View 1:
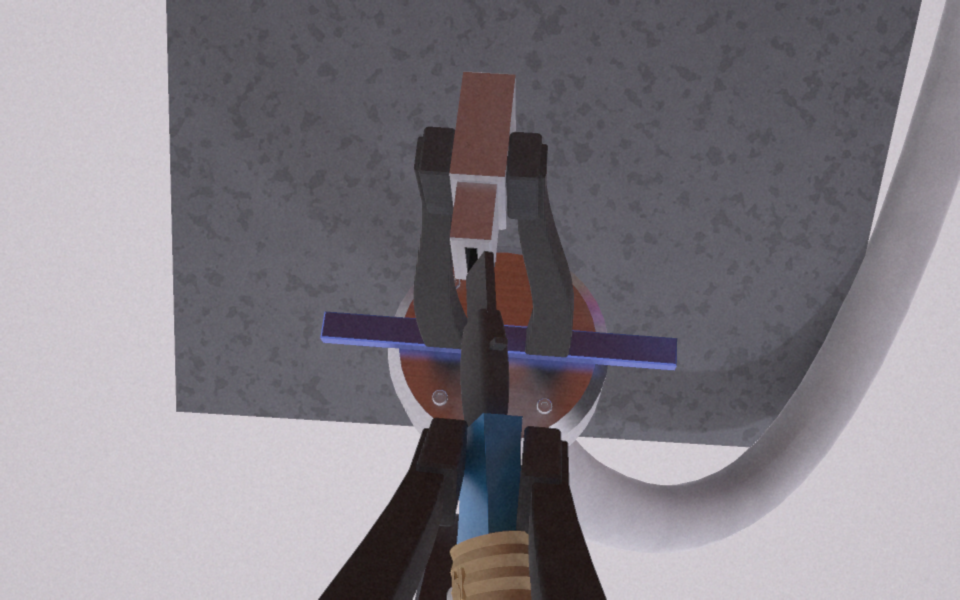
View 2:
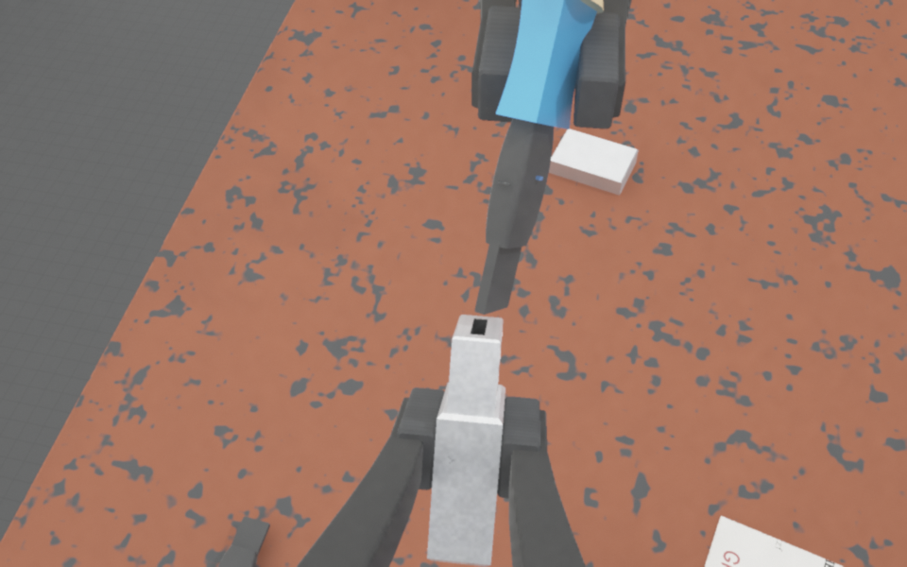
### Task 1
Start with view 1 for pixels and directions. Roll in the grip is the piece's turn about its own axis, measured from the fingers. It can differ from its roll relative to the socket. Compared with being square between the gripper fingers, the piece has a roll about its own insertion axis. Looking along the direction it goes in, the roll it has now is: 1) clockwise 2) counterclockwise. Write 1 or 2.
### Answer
1

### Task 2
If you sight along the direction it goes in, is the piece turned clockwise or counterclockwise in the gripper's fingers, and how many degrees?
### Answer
Clockwise, 20 degrees

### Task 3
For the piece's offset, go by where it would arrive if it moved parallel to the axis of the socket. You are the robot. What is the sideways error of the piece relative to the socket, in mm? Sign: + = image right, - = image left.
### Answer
+1 mm

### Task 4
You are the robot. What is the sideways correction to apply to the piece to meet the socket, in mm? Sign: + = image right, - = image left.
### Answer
-1 mm

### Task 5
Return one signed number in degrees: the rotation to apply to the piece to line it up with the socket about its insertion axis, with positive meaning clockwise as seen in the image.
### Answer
-21

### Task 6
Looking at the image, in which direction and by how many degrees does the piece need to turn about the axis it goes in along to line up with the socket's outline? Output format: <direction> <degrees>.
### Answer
counterclockwise 21

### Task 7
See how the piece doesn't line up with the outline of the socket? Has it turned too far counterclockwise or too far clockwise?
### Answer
clockwise

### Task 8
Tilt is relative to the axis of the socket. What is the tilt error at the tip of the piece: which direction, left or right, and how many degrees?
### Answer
Left, 8°

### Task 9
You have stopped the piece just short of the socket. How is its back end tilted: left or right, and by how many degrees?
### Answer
Right, 8°

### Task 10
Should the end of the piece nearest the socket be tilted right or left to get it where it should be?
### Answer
right

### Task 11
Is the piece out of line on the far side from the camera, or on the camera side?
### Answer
On the camera side, 4 mm.

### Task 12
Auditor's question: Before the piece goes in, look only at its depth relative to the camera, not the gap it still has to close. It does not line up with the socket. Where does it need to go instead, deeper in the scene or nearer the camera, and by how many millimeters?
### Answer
Deeper in the scene, 4 mm
